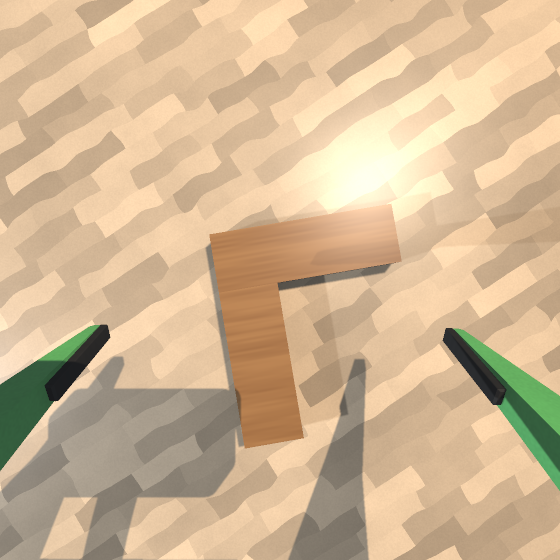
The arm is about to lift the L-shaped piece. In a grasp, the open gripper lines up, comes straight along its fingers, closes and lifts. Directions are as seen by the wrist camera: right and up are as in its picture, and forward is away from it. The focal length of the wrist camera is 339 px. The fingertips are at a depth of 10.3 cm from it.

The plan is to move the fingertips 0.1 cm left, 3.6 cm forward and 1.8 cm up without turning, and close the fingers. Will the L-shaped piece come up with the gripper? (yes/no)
no

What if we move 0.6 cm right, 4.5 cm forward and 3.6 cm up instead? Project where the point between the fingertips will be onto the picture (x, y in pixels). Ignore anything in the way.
[292, 233]

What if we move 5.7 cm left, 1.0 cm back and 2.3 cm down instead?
[68, 424]
